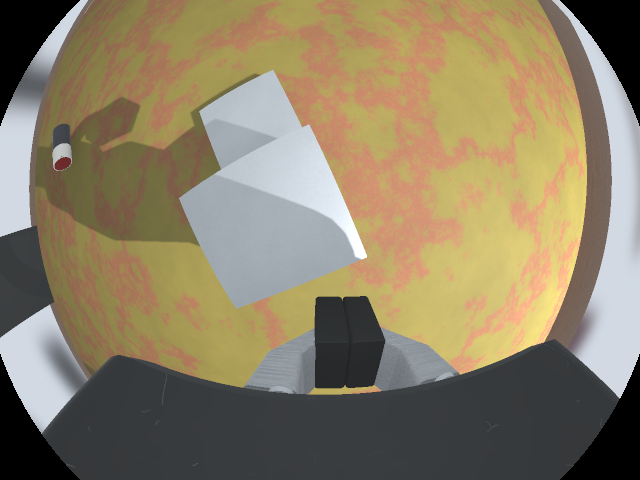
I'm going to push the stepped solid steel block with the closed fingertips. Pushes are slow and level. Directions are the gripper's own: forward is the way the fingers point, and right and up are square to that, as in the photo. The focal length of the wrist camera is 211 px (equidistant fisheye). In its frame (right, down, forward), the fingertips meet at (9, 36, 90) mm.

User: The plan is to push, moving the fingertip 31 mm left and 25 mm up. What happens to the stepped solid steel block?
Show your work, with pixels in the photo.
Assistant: The push goes from (340, 319) to (267, 266).
In the photo, it goes mostly left.
The center of mass is at (274, 190). Projected to the push's height, it's at (253, 191).
The push's line passes below the center of mass.
Pushing left, below the center of mass, turns it clockwise.
Answer: It slides, and turns clockwise by about 15° (seen from above).
